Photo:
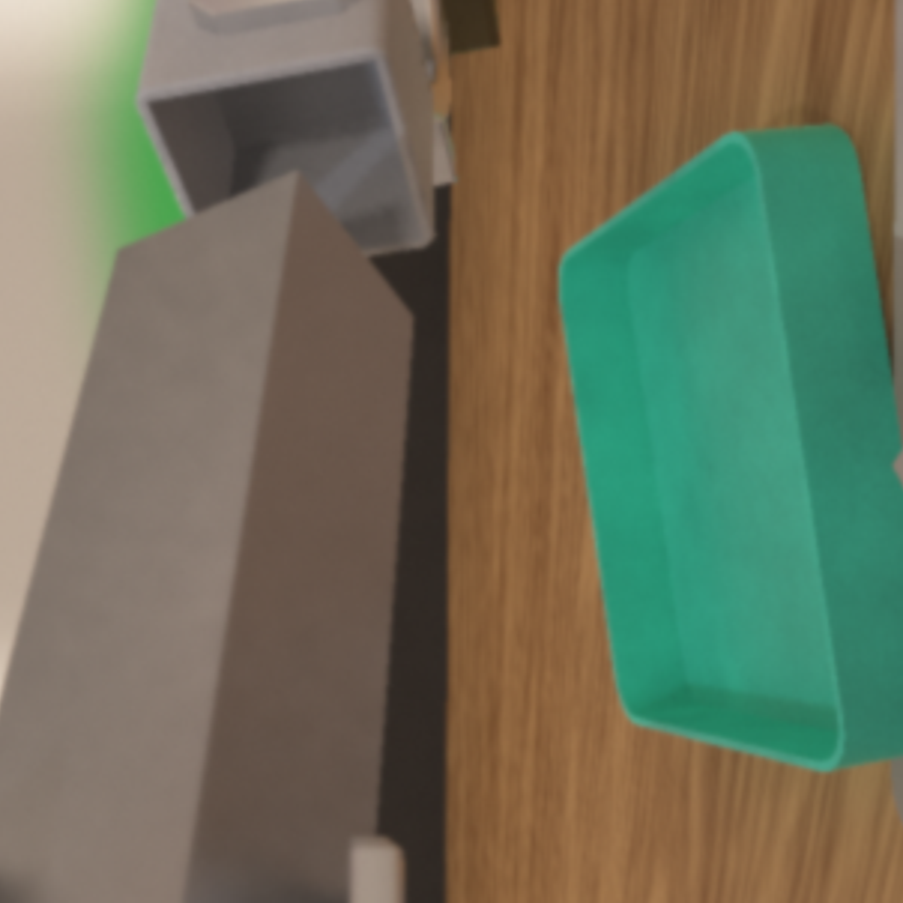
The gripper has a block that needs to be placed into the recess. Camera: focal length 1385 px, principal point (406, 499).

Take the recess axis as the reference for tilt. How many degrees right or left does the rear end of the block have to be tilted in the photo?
3° right.
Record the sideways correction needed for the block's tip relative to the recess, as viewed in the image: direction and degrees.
Left, 3°
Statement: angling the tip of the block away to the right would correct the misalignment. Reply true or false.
false
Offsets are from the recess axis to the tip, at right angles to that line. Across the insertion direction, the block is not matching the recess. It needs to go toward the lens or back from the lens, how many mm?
Toward the lens, 4 mm.
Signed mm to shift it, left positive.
-1 mm
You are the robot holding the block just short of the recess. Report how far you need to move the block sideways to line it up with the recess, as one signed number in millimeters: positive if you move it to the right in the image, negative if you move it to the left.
+1 mm
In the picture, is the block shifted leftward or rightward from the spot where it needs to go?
It's shifted leftward.
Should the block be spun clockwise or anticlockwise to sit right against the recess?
clockwise
